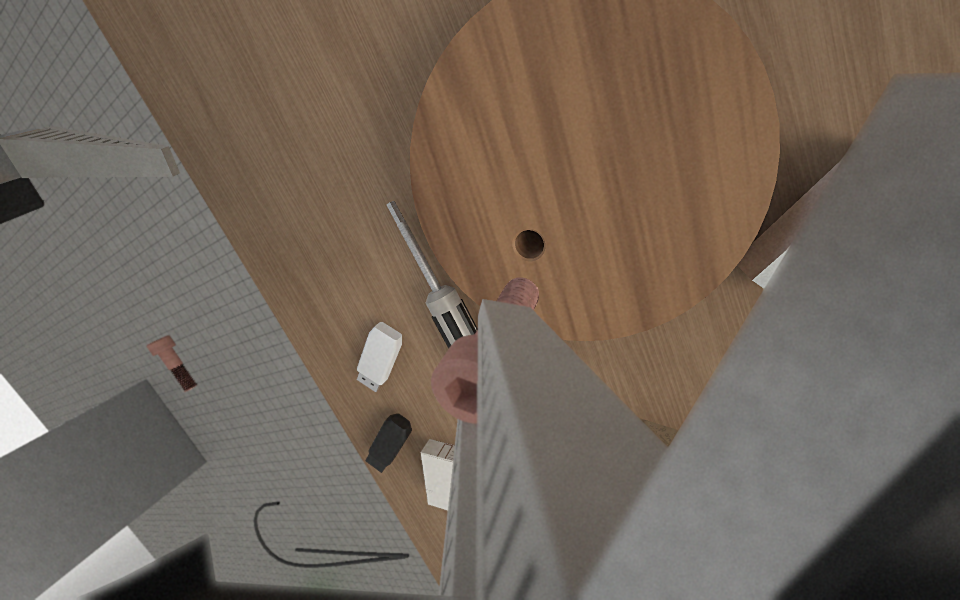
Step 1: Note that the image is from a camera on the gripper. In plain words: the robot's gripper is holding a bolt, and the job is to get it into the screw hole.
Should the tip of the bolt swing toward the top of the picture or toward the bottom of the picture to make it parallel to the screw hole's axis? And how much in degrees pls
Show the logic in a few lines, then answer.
Tip at [522, 292]
30 mm back along its center line: [488, 355]
If it were straight, that would be at [484, 347]
The difference has a component of 7.2 px toward the bottom of the picture
At about 3.96 px/mm, that's 7.2 / 3.96 = 1.8 mm
Its tail end leans asin(1.8 / 30) = 3° that way, so its tip points toward the top of the picture
Answer: Down, 3 degrees
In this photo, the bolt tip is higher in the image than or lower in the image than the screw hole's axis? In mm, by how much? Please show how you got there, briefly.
Tip at [522, 292], screw hole at [528, 245]
Gap along the axis ≈ 37.4 mm
Pushed straight in, it lands at [550, 251]
Its miss has a component of 4.2 px toward the bottom of the picture
Scale that way ≈ 2.67 px/mm
Offset = 4.2 / 2.67 = 1.6 mm
Answer: Lower, 1.6 mm
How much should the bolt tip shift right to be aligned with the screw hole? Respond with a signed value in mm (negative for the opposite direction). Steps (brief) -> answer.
Tip at [522, 292], screw hole at [528, 245]
Gap along the axis ≈ 37.4 mm
Pushed straight in, it lands at [550, 251]
Its miss has a component of 22.2 px right
Scale that way ≈ 2.76 px/mm
Offset = 22.2 / 2.76 = 8.0 mm
Answer: -8.0
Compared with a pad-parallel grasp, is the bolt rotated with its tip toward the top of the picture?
Yes
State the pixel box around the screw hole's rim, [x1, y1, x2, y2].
[514, 230, 543, 259]
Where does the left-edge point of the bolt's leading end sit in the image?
[505, 290]
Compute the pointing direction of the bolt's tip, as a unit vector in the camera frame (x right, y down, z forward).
[0.32, -0.45, 0.83]
